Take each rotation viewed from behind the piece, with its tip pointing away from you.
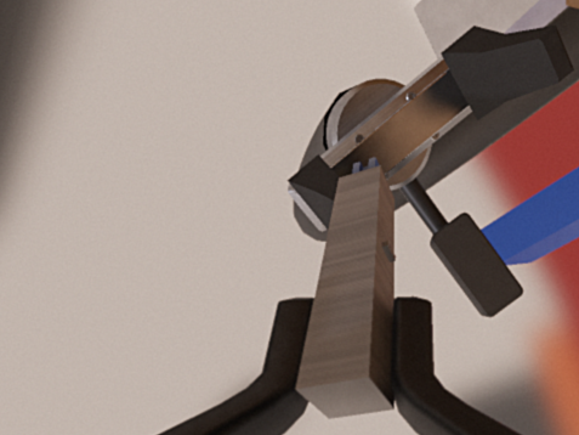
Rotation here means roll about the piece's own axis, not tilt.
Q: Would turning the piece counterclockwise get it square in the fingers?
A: no
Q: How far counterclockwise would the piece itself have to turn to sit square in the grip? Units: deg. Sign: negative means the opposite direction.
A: -17
